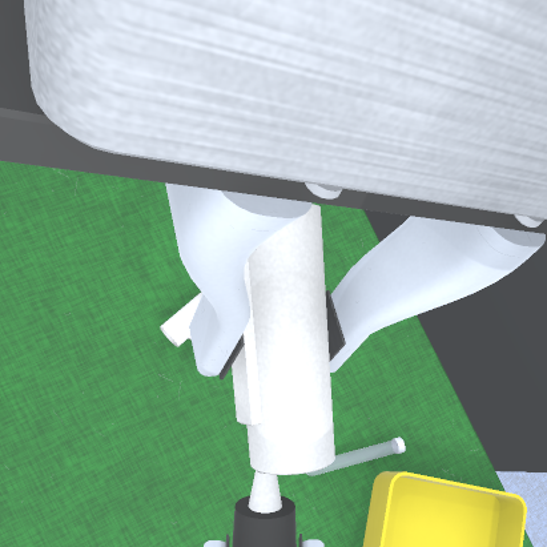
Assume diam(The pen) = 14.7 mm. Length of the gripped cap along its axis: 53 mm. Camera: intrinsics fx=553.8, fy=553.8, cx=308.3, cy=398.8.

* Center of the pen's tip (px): (265, 469)
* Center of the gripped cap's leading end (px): (292, 461)
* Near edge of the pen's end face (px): (265, 473)
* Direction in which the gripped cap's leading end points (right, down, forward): [0.07, 0.98, 0.20]
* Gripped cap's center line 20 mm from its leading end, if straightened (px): (295, 372)
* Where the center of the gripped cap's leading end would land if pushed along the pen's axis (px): (292, 465)
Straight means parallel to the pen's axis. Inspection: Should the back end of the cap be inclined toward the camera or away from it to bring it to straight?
The back end should be inclined 2° toward the camera.
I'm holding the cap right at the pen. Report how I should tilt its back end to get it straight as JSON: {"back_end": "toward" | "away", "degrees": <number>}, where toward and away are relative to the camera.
{"back_end": "toward", "degrees": 2}
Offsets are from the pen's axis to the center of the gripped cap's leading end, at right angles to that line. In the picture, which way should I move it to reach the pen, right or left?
left
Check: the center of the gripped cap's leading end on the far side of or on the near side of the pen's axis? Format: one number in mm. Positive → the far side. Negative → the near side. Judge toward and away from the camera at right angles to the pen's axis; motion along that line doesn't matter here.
+3
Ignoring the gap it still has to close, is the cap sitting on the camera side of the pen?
No
